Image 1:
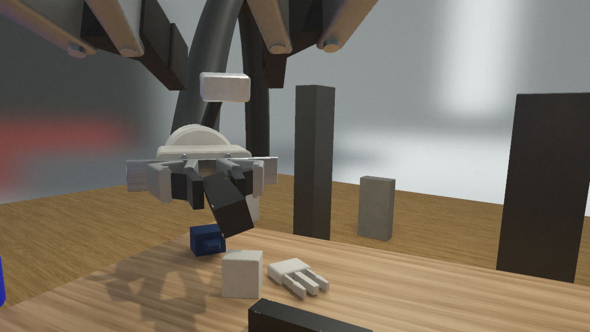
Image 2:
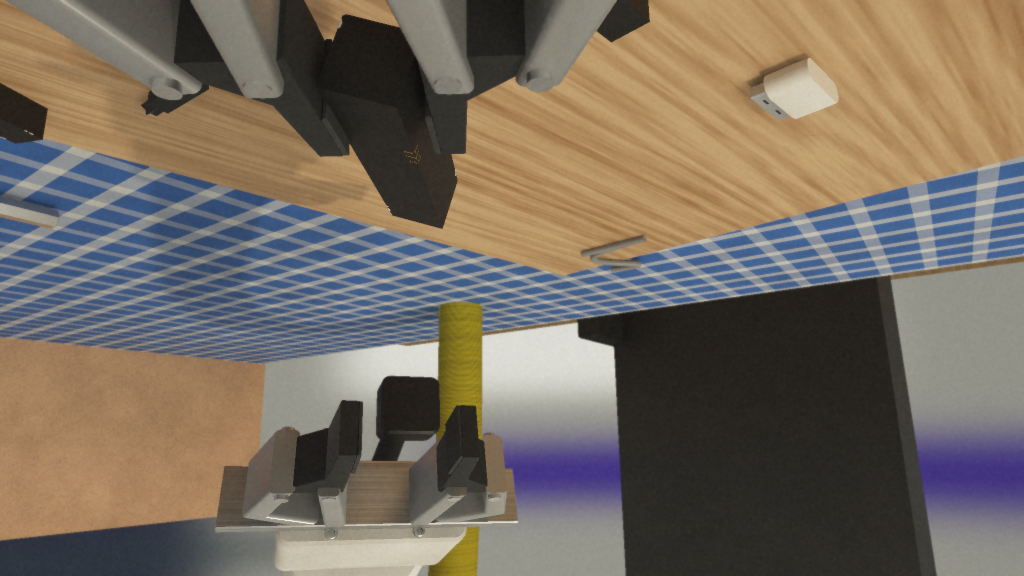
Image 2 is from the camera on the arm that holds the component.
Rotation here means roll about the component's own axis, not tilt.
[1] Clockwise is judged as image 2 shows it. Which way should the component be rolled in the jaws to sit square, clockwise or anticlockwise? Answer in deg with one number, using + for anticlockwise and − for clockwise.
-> 17
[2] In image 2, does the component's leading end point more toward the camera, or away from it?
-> Away
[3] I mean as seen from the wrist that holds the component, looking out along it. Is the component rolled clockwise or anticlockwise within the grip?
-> Clockwise
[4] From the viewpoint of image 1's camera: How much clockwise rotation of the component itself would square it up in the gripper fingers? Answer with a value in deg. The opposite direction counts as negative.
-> 17
